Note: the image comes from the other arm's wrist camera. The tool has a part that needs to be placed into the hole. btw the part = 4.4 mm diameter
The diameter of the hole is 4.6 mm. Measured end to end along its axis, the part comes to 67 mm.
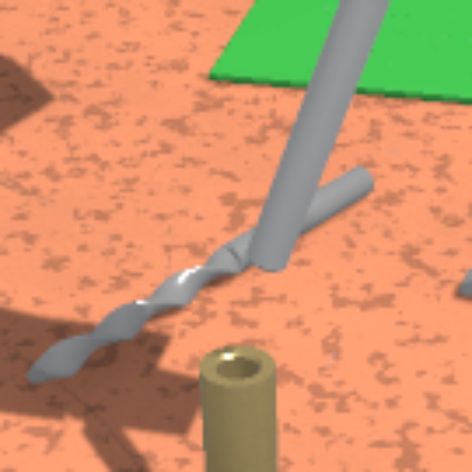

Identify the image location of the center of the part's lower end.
(264, 262)

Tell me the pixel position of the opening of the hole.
(237, 365)

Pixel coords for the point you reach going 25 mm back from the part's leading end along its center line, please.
(353, 32)

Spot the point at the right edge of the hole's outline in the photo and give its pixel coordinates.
(259, 365)

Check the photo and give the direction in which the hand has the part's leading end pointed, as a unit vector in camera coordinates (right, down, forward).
[-0.35, 0.73, 0.59]

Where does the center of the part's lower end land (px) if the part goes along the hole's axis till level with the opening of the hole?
(267, 359)

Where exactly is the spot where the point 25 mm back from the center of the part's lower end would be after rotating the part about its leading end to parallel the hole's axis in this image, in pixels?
(258, 19)

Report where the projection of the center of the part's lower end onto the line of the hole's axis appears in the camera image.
(233, 269)

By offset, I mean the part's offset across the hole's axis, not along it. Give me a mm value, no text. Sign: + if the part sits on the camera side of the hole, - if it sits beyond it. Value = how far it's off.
-1

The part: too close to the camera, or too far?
Too far

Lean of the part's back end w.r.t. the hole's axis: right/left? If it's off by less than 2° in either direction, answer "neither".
Right

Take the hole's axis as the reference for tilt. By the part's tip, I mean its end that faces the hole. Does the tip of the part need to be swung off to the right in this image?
Yes.

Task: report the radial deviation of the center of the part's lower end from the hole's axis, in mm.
3 mm
